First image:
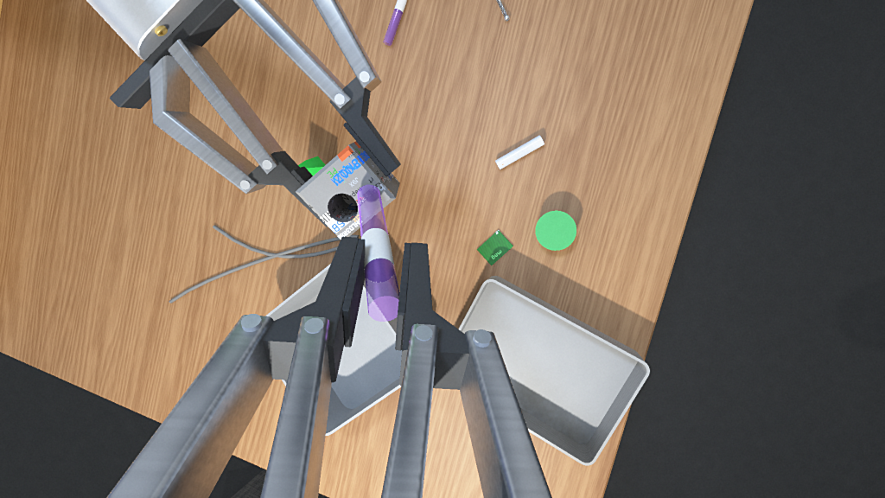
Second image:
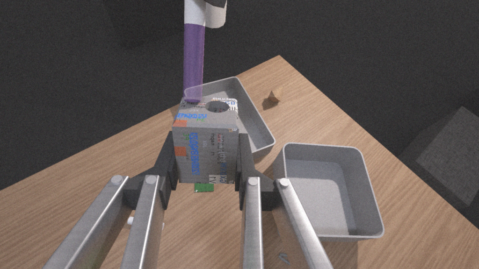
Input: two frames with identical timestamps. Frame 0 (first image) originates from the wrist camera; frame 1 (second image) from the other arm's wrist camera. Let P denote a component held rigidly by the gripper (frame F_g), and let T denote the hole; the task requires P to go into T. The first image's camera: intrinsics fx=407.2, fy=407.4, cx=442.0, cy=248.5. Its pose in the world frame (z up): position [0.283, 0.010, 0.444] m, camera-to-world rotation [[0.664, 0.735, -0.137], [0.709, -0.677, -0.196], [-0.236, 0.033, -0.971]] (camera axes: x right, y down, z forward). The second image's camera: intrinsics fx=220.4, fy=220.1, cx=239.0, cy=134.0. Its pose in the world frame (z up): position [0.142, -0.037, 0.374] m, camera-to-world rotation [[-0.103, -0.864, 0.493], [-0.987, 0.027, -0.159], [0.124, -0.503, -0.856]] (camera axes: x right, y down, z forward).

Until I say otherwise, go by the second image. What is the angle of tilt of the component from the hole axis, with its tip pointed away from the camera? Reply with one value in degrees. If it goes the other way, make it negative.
-18

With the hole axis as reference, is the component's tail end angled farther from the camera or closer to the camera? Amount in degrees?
farther, 18°

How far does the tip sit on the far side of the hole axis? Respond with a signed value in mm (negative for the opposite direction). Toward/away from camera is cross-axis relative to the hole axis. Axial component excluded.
4

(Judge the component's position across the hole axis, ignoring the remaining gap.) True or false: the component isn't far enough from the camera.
False

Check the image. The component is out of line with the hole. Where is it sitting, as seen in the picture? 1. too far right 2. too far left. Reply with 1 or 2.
2

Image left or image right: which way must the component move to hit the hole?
Image right

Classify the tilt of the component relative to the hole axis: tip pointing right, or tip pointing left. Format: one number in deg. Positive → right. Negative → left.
-4

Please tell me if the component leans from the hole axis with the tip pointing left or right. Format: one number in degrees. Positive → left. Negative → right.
4
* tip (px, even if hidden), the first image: (368, 194)
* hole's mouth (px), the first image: (342, 208)
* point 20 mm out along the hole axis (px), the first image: (333, 219)
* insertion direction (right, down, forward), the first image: [-0.05, -0.32, 0.94]
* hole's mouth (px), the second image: (217, 106)
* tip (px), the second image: (192, 100)
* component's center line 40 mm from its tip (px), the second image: (194, 19)
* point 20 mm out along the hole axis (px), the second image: (217, 70)
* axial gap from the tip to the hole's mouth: 2 mm
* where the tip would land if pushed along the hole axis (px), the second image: (192, 103)
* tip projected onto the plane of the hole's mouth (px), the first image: (369, 193)

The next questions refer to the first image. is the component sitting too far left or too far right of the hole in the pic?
too far right

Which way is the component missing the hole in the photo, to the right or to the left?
It's missing it to the right.
